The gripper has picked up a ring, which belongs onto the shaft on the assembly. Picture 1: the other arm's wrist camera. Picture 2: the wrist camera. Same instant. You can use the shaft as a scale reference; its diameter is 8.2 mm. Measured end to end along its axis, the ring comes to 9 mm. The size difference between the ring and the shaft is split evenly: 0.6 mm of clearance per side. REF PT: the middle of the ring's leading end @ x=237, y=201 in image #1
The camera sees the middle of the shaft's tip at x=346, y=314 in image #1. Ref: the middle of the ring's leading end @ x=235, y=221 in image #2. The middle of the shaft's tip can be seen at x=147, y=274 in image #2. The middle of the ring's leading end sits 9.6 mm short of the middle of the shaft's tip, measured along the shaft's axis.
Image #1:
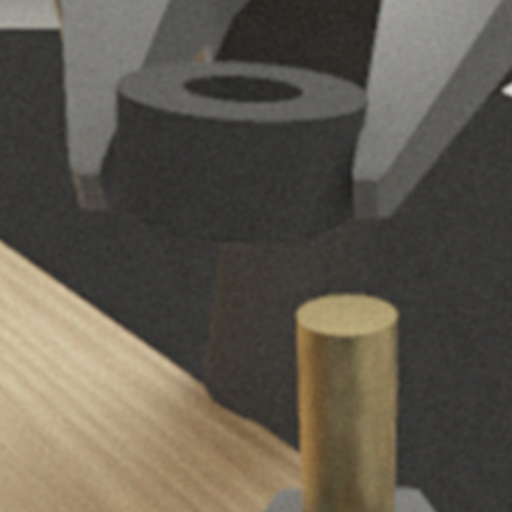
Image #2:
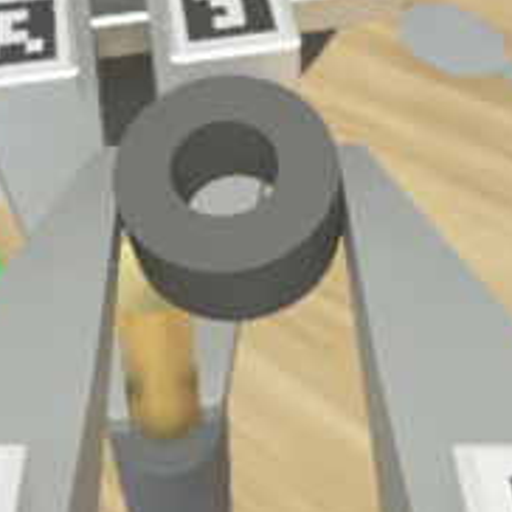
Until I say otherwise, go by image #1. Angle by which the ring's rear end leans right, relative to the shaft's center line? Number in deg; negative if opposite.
5
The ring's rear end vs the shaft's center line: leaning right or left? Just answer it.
right
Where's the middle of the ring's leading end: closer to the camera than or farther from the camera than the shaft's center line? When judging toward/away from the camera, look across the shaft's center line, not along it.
farther
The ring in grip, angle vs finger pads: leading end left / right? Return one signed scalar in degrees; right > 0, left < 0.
-6
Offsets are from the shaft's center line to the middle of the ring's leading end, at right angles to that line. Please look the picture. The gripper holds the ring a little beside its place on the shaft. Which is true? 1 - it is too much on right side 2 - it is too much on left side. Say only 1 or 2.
2
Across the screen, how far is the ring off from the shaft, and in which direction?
8.7 mm to the left
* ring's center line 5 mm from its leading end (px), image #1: x=240, y=141
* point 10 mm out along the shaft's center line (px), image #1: x=345, y=198
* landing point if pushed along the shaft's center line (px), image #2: x=236, y=271
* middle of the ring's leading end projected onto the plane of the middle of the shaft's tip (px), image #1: x=242, y=311
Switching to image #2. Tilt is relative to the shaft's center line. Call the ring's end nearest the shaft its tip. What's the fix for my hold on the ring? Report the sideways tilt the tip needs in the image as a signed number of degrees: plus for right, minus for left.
-5°
